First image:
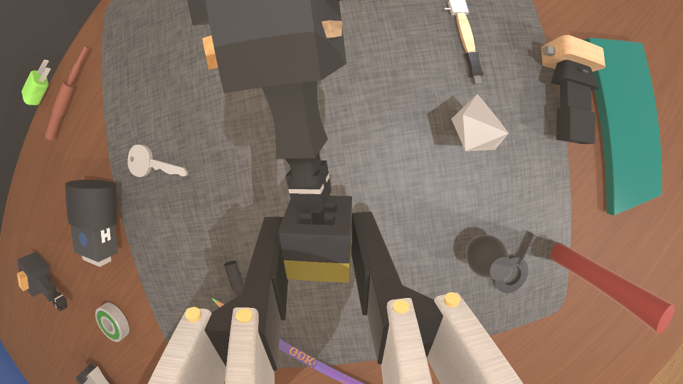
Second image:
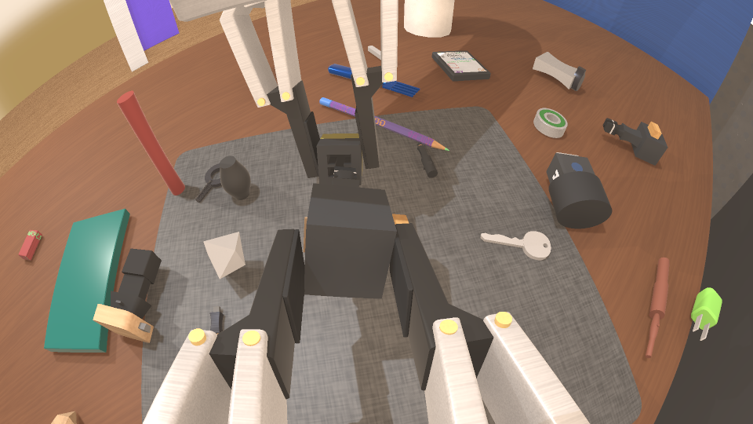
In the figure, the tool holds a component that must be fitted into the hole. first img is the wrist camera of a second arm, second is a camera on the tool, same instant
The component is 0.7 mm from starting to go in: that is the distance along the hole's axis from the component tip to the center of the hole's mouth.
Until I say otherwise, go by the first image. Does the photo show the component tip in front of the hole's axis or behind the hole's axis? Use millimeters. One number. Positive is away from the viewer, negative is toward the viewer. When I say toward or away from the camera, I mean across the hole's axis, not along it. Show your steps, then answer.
The first image: tip at (313, 202), hole at (317, 213)
The second image: tip at (343, 175), hole at (339, 165)
Let g be the gap along the axis, d the offset away from the first image's camera, and s the offset to the right in the first image
s ≈ -1.4 mm
In the first image it looks 4.2 mm out along the axis: 0.81 g + 0.58 d = 4.2
In the second image it looks 4.7 mm out along the axis: 0.38 g + 0.82 d + 0.43 s = 4.7
Solving: g = 0.8 mm, d = 6.1 mm
So: +6.1

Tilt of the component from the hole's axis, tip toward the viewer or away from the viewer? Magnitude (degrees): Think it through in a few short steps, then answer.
If it were straight, the component would be seen about 56° from end-on
It's seen about 58° from end-on
Its tail end leans 58 - 56 = 2° away from the viewer, so its tip points toward the viewer
So: toward, 2 deg

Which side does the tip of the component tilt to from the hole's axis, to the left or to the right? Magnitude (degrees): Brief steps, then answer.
Tip at (313, 202)
50 mm back along its center line: (289, 74)
If it were straight, that would be at (304, 73)
The difference has a component of 15.0 px to the left
At about 3.09 px/mm, that's 15.0 / 3.09 = 4.9 mm
Its tail end leans asin(4.9 / 50) = 6° that way, so its tip points to the right
So: right, 6 deg

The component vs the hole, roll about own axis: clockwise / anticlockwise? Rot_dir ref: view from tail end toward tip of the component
clockwise

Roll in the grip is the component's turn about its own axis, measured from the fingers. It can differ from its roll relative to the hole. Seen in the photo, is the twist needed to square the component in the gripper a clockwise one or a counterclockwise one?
It's a counterclockwise twist.

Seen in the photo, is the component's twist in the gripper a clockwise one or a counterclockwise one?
It's a clockwise twist.

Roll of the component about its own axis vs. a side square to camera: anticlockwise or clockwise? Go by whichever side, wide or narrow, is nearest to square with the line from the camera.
clockwise

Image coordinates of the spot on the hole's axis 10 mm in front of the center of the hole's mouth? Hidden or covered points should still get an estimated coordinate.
(316, 190)

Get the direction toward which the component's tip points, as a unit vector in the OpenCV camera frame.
[0.11, 0.85, 0.52]

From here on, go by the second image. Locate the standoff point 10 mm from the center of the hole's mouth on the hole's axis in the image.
(337, 172)

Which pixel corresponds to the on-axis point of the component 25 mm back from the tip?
(344, 194)

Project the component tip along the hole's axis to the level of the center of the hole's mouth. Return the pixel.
(344, 175)

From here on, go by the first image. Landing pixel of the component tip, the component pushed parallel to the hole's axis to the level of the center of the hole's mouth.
(313, 204)

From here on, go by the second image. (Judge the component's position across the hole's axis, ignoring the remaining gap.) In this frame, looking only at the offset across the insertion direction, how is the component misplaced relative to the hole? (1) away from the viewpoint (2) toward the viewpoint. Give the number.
1

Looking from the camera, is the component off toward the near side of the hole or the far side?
Far side

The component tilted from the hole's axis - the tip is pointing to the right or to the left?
left

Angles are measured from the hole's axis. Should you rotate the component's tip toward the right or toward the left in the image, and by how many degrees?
Toward the right, 6°
